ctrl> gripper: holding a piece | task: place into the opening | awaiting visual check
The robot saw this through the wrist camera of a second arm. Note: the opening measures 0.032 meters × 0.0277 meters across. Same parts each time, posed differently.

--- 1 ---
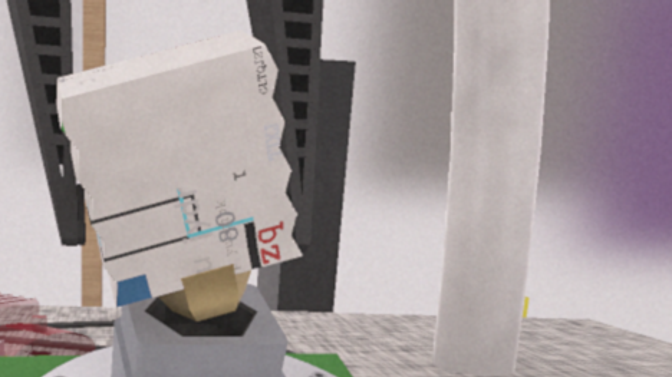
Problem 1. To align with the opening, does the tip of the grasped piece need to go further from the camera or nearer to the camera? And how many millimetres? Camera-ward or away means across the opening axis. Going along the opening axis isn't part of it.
Further, 3.9 mm
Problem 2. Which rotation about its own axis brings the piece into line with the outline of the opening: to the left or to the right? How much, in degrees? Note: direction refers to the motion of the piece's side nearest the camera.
0 degrees
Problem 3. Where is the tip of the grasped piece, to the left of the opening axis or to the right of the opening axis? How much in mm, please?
Right, 1.5 mm
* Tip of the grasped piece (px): [208, 300]

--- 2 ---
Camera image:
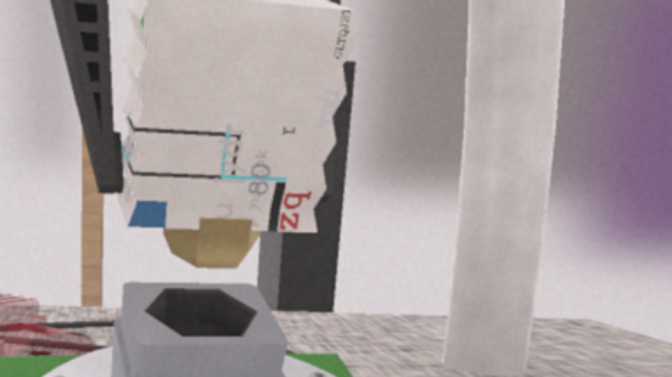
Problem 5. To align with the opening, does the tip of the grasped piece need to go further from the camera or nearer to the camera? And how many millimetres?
0.0 mm
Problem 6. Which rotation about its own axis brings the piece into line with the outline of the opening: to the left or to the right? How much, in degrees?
0 degrees
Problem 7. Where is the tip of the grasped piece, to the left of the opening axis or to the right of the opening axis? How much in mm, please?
0.0 mm
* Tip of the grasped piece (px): [209, 254]

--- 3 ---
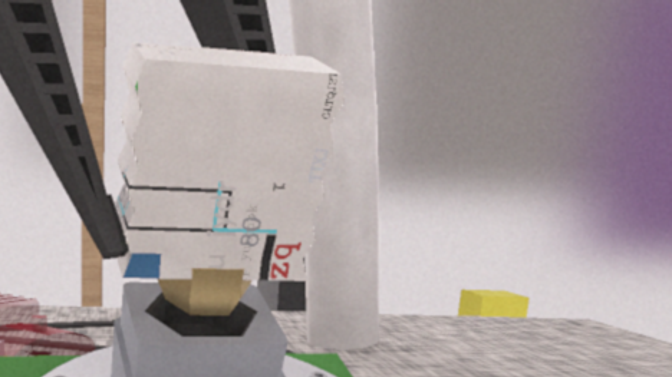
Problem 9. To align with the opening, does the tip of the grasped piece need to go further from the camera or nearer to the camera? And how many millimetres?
Further, 1.3 mm
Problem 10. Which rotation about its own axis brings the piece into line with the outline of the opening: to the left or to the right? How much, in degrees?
0 degrees
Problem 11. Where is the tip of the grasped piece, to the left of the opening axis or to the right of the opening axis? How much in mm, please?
Left, 0.2 mm
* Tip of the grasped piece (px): [202, 299]

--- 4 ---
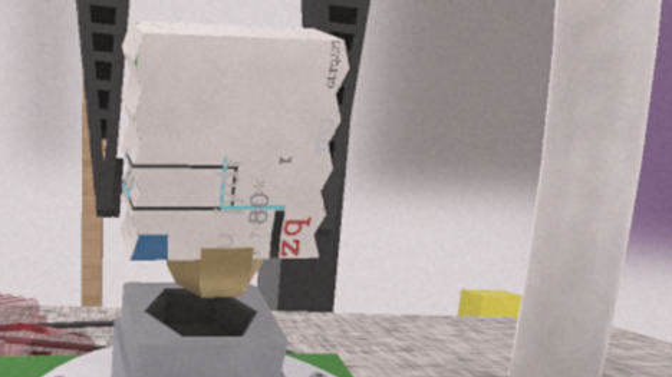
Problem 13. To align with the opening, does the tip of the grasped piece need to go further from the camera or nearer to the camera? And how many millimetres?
Further, 1.9 mm
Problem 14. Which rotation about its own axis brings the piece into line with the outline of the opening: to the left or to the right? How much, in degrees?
0 degrees
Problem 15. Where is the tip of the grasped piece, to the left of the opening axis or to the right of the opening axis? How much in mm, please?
Right, 2.1 mm
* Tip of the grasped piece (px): [213, 282]

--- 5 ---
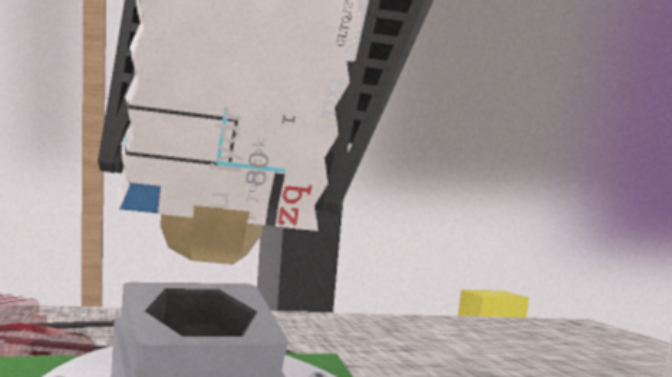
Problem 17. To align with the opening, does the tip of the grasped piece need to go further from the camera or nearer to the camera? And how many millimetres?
Further, 5.4 mm
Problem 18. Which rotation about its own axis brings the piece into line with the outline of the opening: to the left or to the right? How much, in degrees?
Right, 6 degrees
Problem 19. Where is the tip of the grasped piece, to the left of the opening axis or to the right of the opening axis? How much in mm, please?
Left, 0.5 mm
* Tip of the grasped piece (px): [207, 251]

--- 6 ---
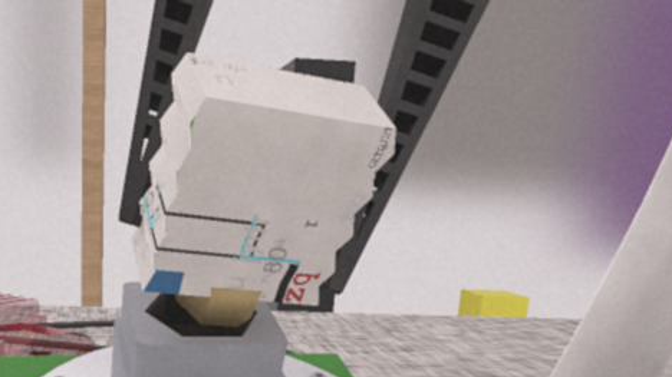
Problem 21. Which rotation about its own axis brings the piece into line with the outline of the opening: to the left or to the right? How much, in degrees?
Left, 2 degrees
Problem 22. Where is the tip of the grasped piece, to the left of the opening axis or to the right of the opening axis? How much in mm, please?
Right, 2.7 mm
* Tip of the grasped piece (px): [212, 303]

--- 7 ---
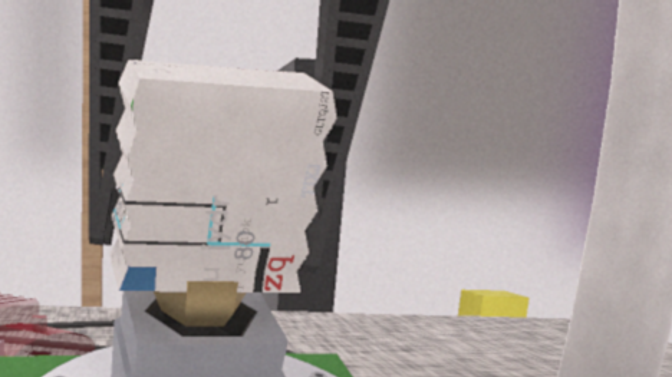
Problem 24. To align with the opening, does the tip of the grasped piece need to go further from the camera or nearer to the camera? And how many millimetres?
0.0 mm
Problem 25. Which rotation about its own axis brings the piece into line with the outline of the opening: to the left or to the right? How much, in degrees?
0 degrees
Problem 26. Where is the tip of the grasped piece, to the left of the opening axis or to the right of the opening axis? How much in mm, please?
Left, 1.1 mm
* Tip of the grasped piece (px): [198, 310]

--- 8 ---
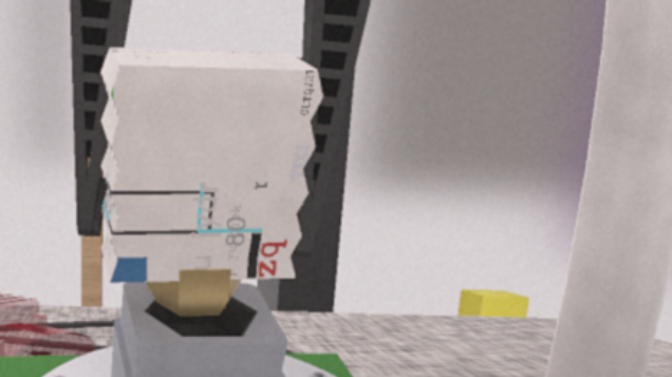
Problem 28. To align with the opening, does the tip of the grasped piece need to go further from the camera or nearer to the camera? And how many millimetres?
Further, 1.0 mm
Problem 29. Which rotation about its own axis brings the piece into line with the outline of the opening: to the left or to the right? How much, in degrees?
0 degrees
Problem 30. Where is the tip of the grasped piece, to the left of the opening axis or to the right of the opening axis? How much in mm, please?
Left, 2.9 mm
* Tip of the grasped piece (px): [193, 300]
